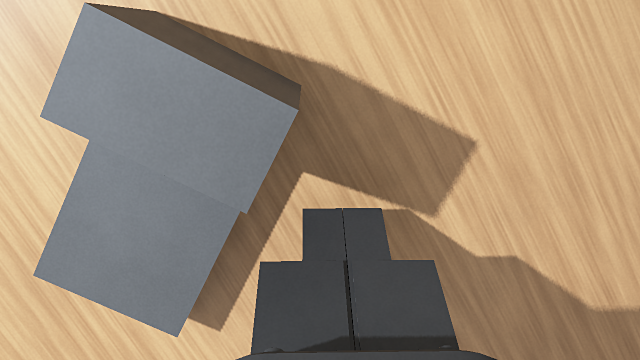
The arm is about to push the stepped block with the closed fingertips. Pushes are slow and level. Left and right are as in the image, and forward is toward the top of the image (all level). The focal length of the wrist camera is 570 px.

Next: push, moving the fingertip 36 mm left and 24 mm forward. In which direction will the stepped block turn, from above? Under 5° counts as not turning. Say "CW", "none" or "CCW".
none

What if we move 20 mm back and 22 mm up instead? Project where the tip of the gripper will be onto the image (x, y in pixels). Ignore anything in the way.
(345, 319)

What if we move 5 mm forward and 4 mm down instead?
(340, 205)
